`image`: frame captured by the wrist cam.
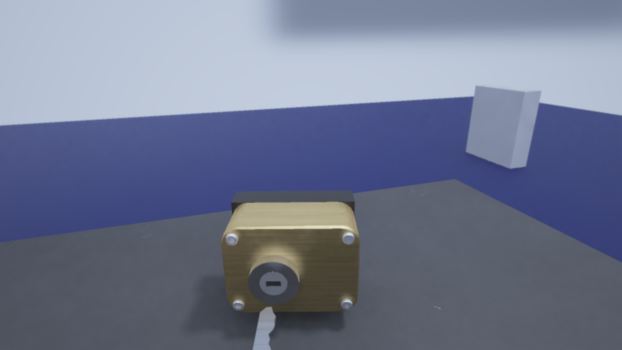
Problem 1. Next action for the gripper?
It's lined up and straight, so push it straight in.
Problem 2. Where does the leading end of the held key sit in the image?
(269, 309)
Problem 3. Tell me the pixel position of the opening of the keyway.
(273, 283)
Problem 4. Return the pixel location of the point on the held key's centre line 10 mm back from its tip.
(266, 328)
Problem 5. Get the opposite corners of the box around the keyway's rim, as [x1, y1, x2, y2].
[265, 281, 281, 286]
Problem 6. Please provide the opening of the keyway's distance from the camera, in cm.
16.5 cm
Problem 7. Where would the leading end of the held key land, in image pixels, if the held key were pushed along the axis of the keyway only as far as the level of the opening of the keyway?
(273, 283)
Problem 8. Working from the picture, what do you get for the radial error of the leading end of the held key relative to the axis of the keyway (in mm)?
0.1 mm
